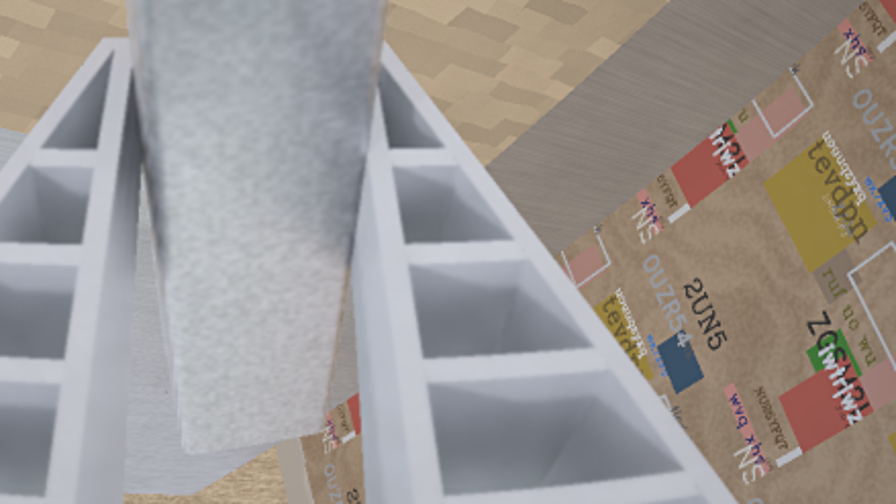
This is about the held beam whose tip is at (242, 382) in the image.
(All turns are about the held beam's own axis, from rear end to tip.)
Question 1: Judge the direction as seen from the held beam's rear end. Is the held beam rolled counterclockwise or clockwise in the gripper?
Counterclockwise

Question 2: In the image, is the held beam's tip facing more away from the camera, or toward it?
Away

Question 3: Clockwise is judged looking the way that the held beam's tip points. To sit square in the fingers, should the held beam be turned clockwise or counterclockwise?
Clockwise
